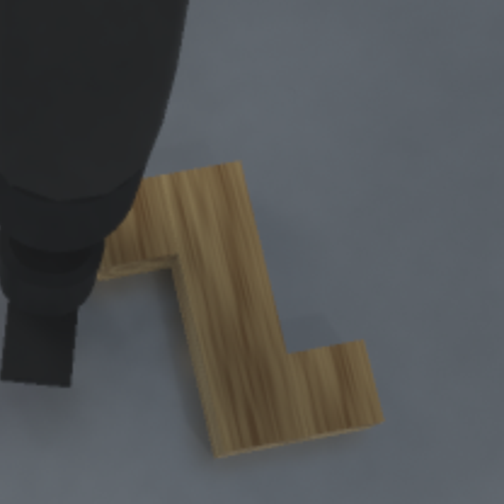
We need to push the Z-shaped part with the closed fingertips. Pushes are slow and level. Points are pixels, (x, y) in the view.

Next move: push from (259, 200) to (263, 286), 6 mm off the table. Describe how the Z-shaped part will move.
It slides along with almost no turn.
